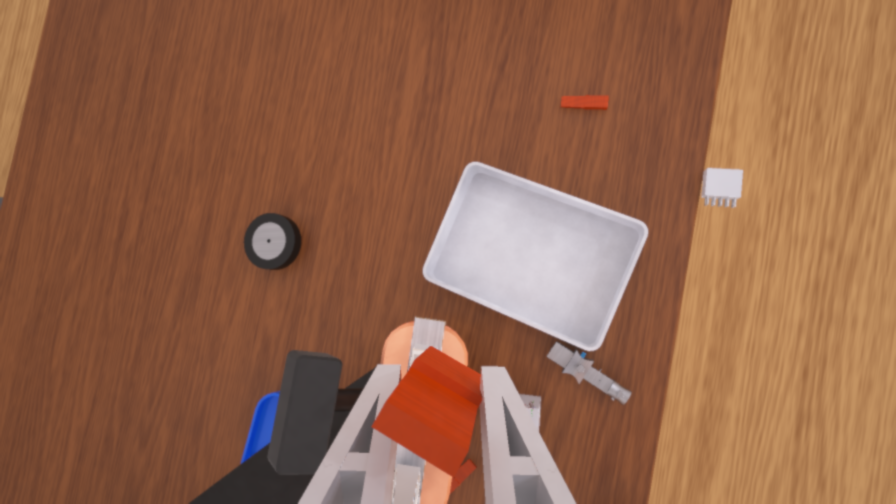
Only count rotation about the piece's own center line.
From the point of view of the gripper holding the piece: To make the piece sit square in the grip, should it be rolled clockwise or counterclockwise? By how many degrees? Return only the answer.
28.2° counterclockwise
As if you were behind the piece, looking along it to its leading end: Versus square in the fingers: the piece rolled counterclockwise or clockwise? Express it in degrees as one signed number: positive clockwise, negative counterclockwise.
28.2
